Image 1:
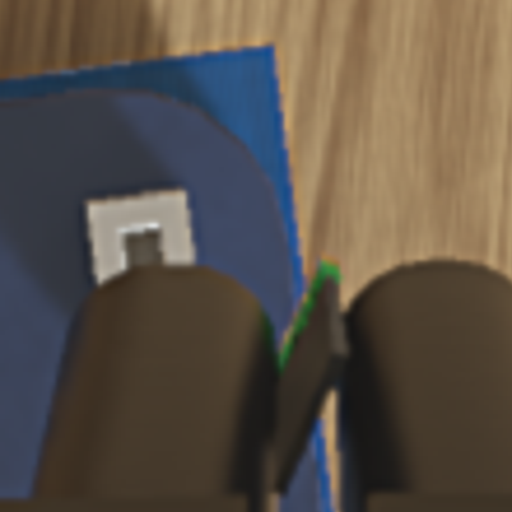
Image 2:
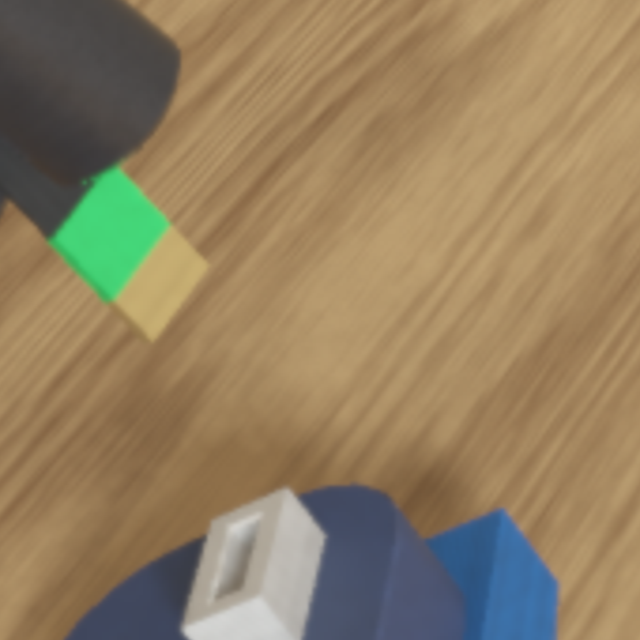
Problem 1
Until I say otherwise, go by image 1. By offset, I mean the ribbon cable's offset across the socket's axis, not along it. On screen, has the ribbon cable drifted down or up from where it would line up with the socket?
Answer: Up
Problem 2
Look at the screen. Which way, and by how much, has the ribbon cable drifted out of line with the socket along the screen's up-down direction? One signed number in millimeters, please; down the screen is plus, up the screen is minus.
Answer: -0.7 mm
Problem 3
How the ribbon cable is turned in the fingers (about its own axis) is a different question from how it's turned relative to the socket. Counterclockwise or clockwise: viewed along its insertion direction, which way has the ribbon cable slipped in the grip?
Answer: It has slipped clockwise in the grip.
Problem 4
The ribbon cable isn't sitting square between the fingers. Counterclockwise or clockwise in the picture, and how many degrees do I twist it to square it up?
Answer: Counterclockwise, 24.2°
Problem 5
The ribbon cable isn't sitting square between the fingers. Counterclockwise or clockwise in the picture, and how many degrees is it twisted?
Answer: Clockwise, 24.2°
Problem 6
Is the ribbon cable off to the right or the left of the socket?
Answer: It's off to the right.
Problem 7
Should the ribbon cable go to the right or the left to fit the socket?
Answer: It should go to the left.
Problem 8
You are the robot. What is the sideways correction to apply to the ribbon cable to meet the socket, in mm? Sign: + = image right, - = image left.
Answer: -9.0 mm
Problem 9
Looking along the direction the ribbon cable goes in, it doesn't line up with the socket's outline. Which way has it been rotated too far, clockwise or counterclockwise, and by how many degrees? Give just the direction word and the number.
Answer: clockwise 30.8
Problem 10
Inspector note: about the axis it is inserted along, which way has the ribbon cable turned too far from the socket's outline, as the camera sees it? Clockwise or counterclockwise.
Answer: clockwise
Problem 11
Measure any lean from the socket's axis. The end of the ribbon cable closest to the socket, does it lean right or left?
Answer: It leans right.
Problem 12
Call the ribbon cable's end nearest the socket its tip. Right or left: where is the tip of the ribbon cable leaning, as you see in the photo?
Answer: right
